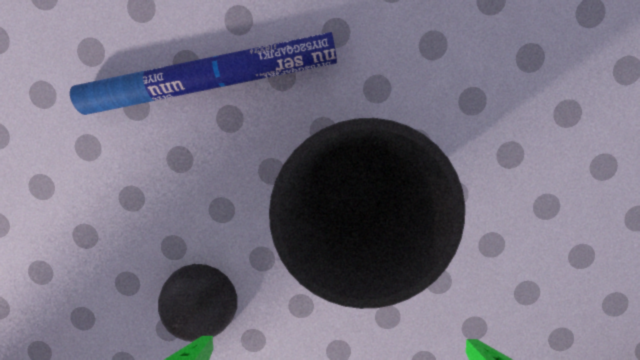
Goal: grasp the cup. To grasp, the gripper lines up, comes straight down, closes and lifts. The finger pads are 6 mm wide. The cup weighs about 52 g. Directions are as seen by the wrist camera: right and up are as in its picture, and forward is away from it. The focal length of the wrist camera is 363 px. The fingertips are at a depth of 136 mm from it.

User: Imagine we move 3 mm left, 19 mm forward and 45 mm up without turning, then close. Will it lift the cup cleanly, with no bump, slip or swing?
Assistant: Yes
